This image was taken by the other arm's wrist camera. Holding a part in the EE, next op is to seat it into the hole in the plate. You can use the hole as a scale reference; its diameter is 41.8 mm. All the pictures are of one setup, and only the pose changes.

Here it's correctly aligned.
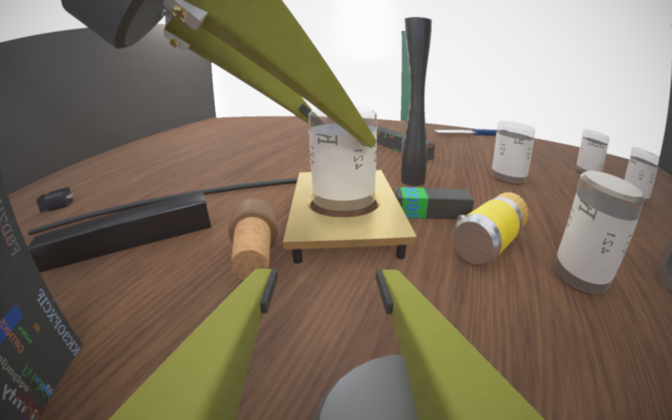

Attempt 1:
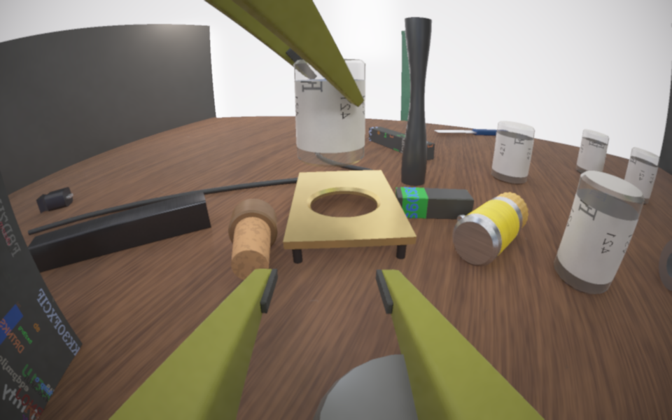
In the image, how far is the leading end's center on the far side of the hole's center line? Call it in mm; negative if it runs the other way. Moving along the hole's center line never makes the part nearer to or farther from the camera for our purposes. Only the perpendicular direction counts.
-2.9
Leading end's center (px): [330, 157]
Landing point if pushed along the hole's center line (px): [332, 202]
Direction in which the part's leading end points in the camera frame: [0.01, 0.89, 0.45]

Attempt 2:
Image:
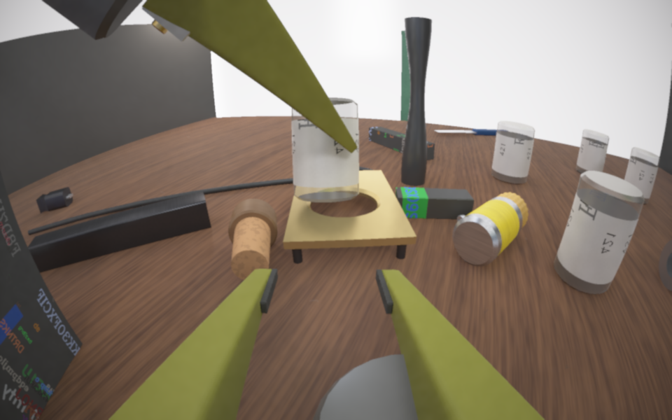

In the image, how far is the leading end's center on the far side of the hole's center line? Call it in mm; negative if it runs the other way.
-6.6
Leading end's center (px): [326, 196]
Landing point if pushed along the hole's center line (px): [326, 205]
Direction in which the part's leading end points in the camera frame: [0.02, 0.97, 0.22]

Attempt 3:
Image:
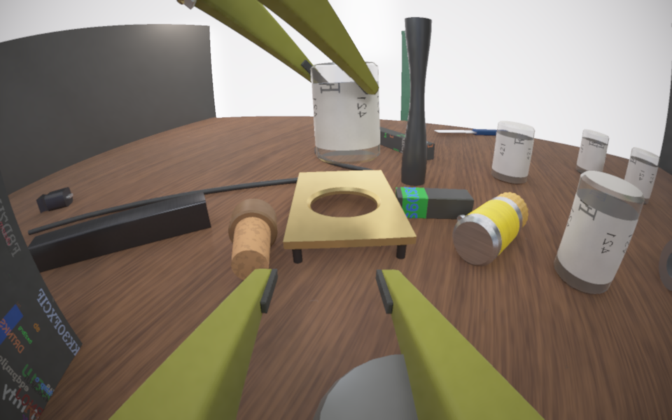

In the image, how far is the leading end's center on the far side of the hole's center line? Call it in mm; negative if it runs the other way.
5.6
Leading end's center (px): [348, 156]
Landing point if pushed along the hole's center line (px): [348, 196]
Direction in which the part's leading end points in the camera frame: [0.05, 0.91, 0.42]

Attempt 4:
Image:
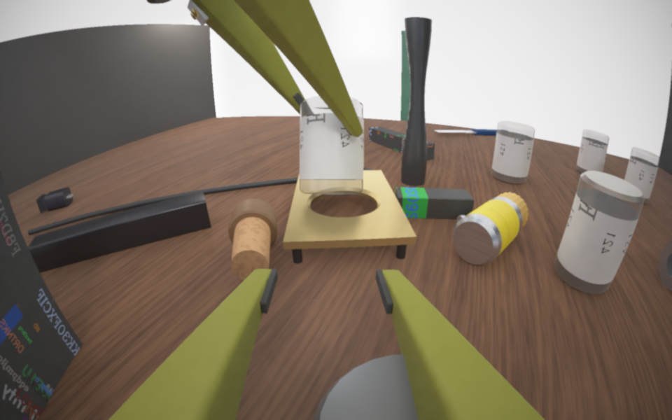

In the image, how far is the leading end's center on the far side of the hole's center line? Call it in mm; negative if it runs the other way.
-3.0
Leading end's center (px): [331, 193]
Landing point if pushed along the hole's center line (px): [331, 202]
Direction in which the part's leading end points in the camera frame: [-0.01, 1.00, 0.09]

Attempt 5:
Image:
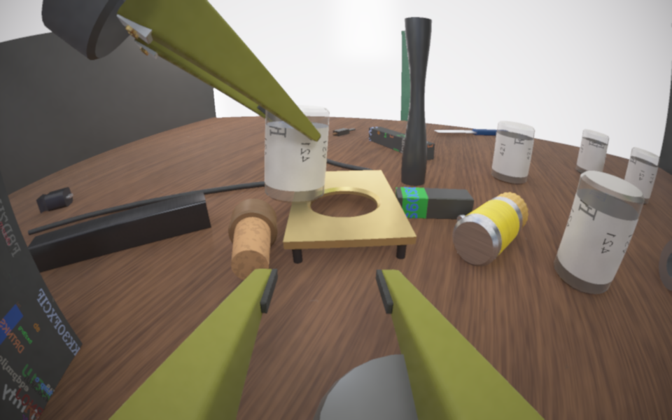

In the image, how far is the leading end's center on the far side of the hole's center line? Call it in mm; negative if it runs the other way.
10.0
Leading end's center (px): [294, 193]
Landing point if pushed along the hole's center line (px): [294, 196]
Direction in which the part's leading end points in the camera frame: [-0.07, 0.92, 0.38]

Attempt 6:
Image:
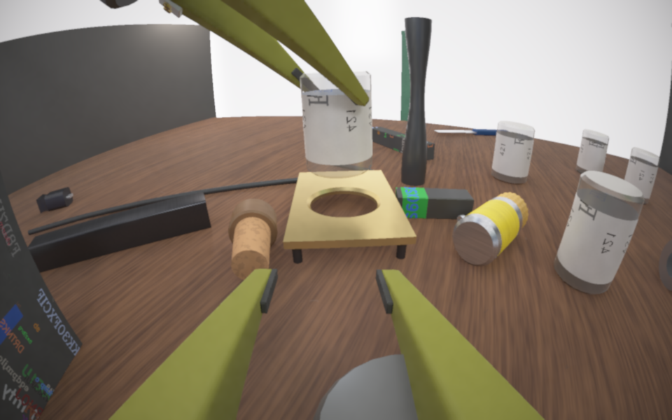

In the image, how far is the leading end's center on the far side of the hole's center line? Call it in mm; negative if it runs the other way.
-1.4
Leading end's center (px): [339, 167]
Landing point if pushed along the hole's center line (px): [340, 201]
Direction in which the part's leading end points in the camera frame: [0.04, 0.88, 0.47]

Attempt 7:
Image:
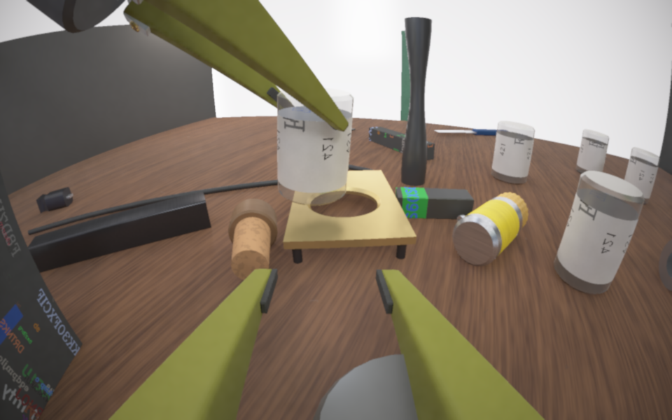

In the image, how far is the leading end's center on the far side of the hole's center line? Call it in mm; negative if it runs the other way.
-12.1
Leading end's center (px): [312, 190]
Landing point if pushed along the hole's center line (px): [313, 210]
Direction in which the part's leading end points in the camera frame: [-0.06, 0.86, 0.50]
